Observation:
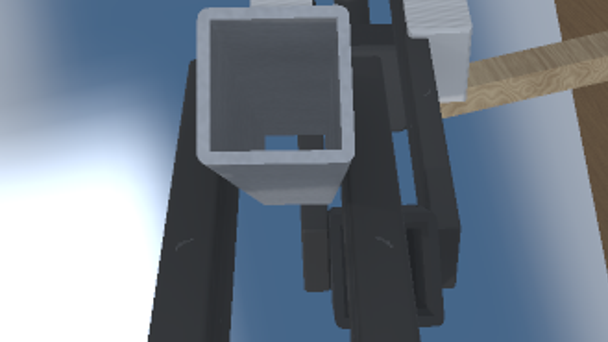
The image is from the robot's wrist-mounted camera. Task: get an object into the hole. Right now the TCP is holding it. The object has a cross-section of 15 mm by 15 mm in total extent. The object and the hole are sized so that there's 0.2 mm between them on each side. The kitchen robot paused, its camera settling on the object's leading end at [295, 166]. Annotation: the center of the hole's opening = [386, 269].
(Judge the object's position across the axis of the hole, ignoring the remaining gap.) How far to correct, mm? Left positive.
-18.2 mm
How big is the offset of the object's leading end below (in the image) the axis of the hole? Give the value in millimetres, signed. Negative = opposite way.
-20.1
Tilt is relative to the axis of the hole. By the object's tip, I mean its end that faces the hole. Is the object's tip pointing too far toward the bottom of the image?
Yes
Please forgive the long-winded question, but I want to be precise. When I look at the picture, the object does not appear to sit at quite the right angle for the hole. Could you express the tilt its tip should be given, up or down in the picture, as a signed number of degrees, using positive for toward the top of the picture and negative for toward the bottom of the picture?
+5°
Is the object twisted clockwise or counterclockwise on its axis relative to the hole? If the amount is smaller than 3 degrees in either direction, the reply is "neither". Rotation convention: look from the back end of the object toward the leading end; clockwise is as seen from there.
neither
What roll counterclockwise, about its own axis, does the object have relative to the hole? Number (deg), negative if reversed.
-1
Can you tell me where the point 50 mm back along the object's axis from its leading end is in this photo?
[291, 147]
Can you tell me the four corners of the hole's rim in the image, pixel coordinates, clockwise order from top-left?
[346, 230], [421, 228], [427, 309], [350, 311]
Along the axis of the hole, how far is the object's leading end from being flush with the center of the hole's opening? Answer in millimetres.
Hard to tell when looking along the axis: roughly 0 to 18 mm. A side view would settle it.
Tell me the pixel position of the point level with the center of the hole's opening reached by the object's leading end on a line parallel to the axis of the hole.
[295, 166]
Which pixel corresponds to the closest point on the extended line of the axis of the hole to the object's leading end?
[387, 270]
